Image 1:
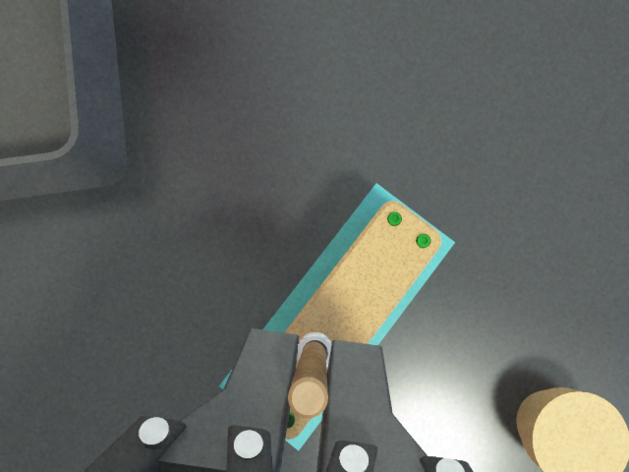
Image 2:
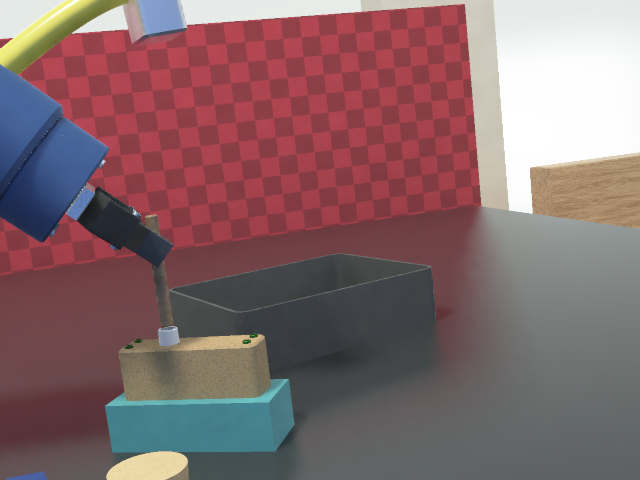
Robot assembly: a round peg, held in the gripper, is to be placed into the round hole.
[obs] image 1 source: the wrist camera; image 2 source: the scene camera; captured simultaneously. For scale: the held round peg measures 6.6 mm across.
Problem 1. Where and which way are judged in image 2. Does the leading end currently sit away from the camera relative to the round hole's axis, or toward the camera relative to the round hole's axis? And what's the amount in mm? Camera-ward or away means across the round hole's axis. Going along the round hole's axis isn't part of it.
Away, 0.4 mm

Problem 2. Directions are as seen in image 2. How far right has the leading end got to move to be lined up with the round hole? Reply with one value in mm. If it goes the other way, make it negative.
-0.1
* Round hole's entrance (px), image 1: (314, 353)
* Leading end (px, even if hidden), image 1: (313, 353)
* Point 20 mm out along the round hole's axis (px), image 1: (314, 363)
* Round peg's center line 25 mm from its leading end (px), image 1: (312, 366)
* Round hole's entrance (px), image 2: (167, 328)
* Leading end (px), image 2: (167, 325)
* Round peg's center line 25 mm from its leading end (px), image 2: (160, 280)
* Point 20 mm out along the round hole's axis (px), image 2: (162, 292)
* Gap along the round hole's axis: 1.5 mm
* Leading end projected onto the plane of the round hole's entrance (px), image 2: (167, 328)
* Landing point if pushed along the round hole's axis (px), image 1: (313, 352)
